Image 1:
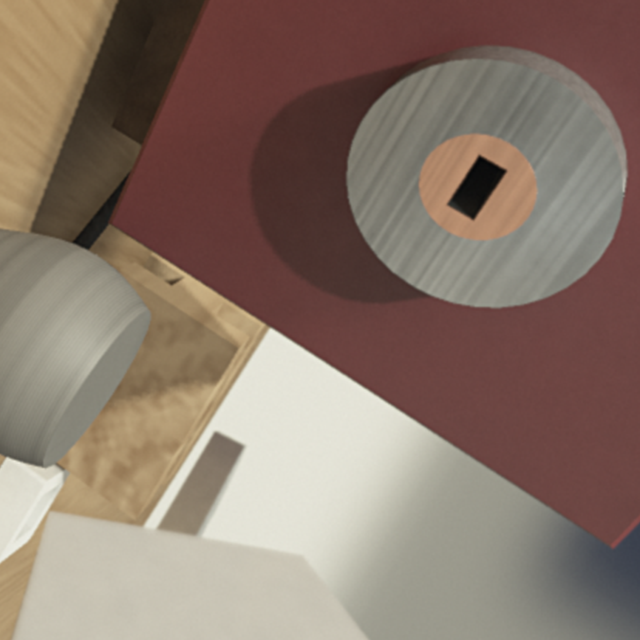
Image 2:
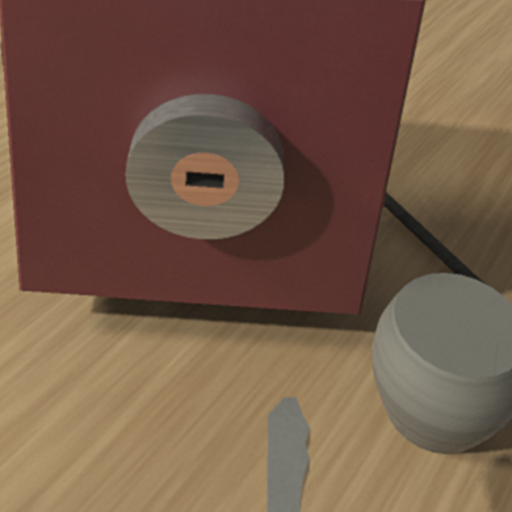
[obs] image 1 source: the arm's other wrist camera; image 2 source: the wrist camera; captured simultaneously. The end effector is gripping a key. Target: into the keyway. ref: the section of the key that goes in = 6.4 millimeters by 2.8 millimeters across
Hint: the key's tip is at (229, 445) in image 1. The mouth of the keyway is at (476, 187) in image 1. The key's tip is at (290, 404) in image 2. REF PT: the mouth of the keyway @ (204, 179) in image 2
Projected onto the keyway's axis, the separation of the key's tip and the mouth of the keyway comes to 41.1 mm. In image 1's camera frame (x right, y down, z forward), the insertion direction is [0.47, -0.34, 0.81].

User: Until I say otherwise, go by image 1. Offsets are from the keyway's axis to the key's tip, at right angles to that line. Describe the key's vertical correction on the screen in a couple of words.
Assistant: Move it up
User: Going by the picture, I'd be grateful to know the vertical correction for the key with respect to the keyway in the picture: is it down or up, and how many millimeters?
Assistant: Up, 12.1 mm
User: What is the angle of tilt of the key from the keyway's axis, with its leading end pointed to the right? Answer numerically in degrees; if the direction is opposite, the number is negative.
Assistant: -3
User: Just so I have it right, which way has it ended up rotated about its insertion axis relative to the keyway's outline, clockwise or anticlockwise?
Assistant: Anticlockwise
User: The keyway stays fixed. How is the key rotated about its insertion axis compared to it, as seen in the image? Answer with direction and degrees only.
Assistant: counterclockwise 7 degrees
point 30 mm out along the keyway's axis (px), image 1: (416, 301)
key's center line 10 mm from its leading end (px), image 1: (189, 517)
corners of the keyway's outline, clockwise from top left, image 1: (479, 154), (508, 170), (473, 221), (446, 204)
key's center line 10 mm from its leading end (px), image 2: (291, 464)
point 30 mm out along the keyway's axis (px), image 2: (190, 305)
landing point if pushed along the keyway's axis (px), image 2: (287, 214)
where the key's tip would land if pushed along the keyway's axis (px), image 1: (356, 263)
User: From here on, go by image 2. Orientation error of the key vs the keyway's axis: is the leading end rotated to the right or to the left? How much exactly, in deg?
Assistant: 0°
